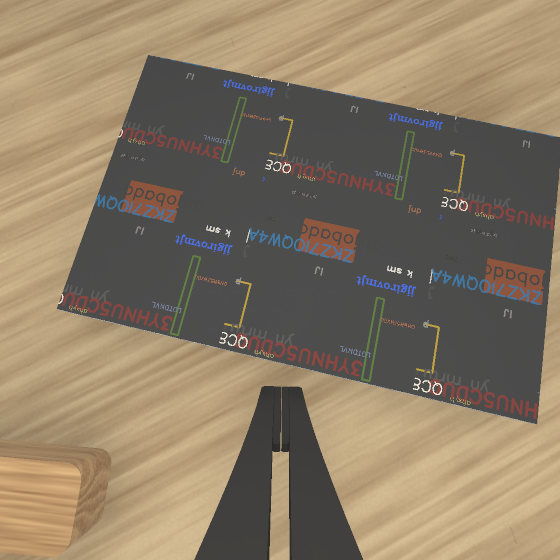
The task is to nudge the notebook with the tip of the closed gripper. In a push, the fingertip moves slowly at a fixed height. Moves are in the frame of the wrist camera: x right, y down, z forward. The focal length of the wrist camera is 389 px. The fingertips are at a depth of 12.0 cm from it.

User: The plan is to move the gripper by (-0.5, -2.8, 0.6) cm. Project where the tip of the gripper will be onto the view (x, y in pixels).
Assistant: (264, 298)

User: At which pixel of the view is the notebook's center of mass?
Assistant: (319, 226)

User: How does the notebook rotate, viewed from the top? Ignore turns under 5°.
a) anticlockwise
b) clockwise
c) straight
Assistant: b

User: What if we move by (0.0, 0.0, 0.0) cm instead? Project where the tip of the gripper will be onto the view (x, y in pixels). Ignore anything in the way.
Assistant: (281, 391)

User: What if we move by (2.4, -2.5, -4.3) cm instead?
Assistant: (402, 325)

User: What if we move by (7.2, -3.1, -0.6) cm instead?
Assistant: (526, 289)
